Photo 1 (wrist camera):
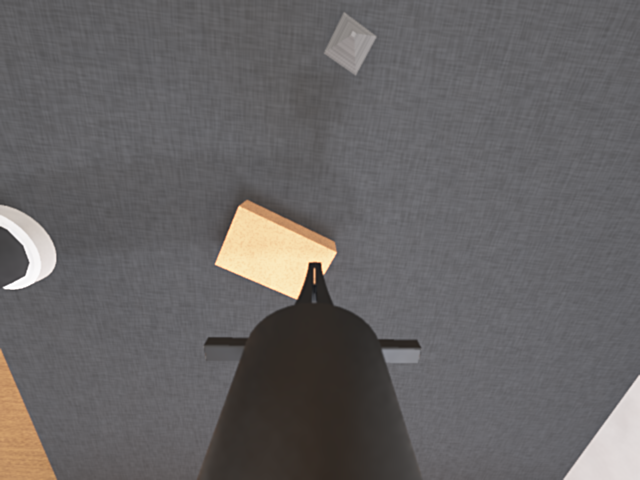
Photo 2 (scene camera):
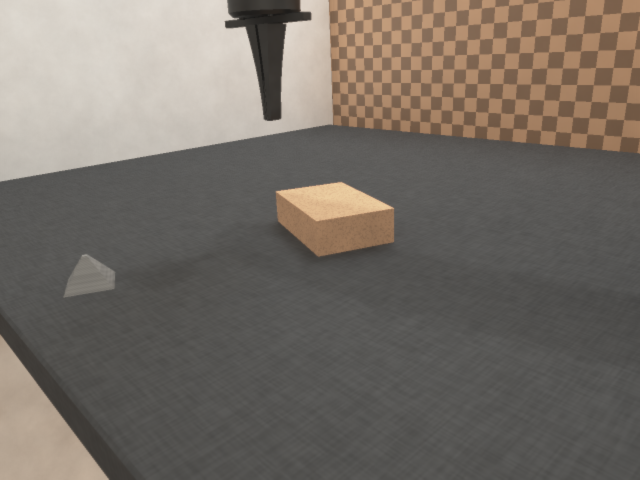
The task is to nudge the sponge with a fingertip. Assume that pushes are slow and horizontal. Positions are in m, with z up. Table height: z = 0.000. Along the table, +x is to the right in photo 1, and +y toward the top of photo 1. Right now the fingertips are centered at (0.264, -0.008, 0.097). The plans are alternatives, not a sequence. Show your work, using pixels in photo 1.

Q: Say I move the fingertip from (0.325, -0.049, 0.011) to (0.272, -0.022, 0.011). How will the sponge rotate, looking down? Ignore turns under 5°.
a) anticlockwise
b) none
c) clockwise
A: Center of mass: (277, 252)
Path: (371, 266) to (322, 243)
Looking along the push, its line passes 0.030 m right of the center of mass.
Pushing on the right turns it counterclockwise.
Answer: a

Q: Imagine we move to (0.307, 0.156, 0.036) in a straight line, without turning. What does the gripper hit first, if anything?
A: Path of the gripper's tip: (314, 268) to (373, 27)
Height above the table: 0.097 m to 0.036 m
Nothing is in the way.
Answer: Nothing
